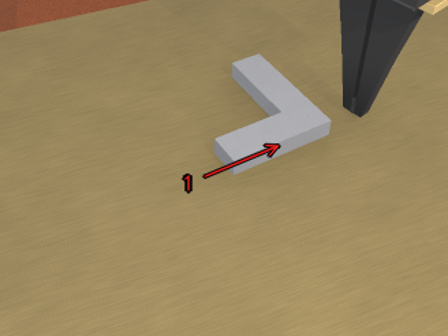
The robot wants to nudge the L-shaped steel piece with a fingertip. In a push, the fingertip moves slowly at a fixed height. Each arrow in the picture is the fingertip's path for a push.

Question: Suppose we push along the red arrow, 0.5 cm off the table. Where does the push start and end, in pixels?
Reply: From [204, 176] to [277, 146]

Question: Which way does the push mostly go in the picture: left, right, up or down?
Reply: right

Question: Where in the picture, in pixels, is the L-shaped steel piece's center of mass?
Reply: [271, 113]

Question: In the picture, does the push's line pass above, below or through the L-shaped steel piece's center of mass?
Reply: Below it

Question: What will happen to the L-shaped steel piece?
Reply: It slides, and turns counterclockwise by about 20° (seen from above).
